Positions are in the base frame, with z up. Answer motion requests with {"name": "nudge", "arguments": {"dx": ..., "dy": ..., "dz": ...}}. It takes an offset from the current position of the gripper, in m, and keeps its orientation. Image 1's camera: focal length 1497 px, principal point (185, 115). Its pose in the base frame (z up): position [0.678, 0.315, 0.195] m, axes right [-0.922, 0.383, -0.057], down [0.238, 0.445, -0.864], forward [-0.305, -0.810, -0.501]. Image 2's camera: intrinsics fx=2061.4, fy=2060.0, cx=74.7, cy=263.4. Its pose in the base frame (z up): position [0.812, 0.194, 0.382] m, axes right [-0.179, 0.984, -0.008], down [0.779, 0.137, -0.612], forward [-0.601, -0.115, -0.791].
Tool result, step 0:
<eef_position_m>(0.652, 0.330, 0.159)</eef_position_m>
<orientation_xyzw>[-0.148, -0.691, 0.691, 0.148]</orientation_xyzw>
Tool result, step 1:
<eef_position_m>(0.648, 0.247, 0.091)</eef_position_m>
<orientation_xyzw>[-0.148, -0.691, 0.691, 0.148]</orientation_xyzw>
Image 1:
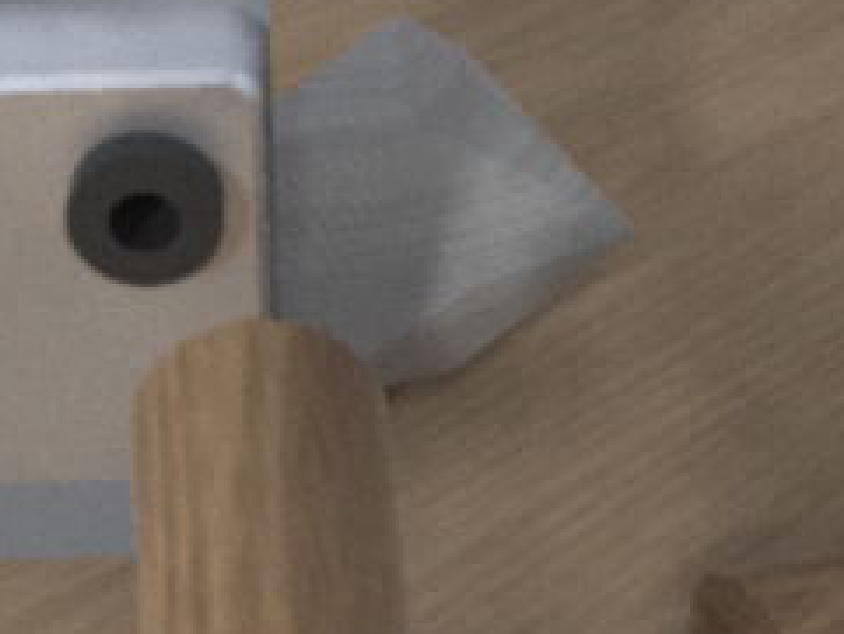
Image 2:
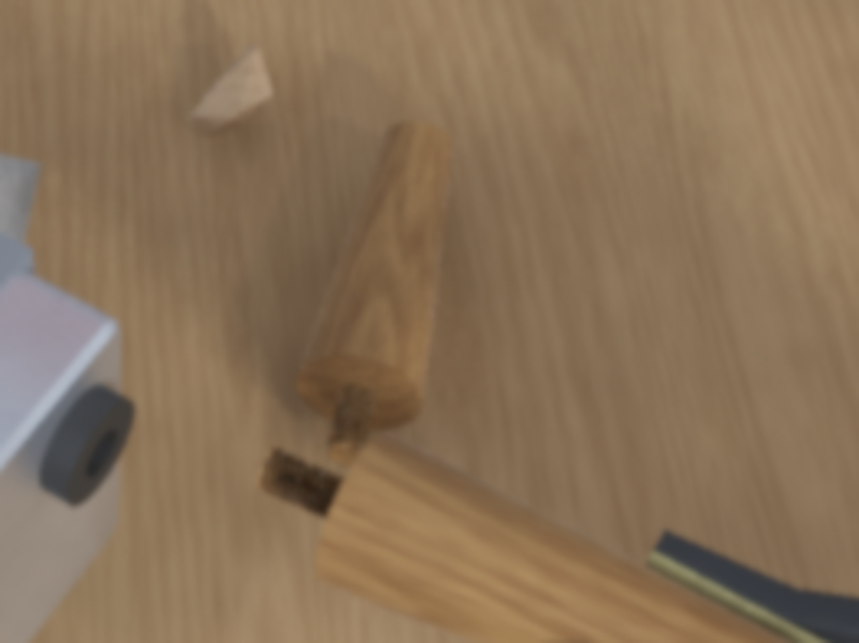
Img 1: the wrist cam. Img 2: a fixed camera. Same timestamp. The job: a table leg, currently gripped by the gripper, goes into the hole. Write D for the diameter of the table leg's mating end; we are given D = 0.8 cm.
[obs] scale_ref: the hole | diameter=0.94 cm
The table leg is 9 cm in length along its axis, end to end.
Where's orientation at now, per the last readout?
[-0.148, -0.691, 0.691, 0.148]
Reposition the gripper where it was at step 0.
{"name": "nudge", "arguments": {"dx": 0.004, "dy": 0.083, "dz": 0.068}}
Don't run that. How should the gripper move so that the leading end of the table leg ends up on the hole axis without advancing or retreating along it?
{"name": "nudge", "arguments": {"dx": 0.012, "dy": -0.006, "dz": 0.001}}
